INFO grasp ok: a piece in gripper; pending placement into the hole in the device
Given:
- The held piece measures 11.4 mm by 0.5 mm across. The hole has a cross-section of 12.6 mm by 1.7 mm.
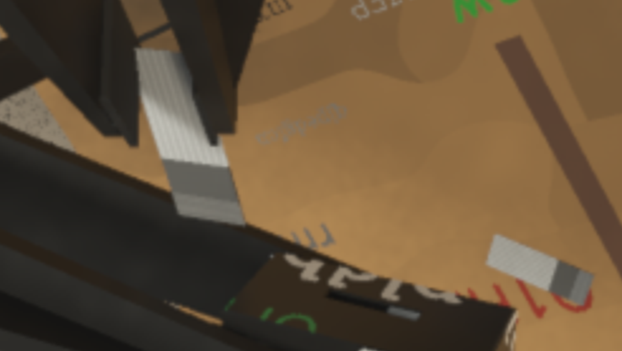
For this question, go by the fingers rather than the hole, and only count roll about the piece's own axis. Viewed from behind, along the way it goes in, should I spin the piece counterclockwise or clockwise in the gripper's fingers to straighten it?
counterclockwise
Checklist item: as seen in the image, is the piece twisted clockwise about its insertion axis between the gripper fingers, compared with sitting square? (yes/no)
Yes
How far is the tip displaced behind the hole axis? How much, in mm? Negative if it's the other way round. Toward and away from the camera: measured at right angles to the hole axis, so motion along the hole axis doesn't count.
18.4
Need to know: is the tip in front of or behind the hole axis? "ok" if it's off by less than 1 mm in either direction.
Behind
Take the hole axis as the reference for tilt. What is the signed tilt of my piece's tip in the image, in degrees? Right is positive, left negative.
12°
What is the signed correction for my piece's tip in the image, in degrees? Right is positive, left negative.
-12°
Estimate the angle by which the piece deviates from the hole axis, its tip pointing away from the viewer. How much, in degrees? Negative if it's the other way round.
6
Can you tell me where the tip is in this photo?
(212, 219)
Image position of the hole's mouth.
(371, 303)
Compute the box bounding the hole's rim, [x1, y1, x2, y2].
[324, 289, 420, 318]
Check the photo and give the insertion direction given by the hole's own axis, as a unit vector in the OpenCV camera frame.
[0.00, 0.92, 0.39]
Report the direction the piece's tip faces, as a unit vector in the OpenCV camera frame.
[0.20, 0.85, 0.49]
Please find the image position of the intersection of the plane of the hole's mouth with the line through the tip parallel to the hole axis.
(213, 235)
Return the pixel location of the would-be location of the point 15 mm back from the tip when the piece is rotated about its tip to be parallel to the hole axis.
(208, 123)
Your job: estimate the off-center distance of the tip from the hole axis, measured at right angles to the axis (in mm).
28.2
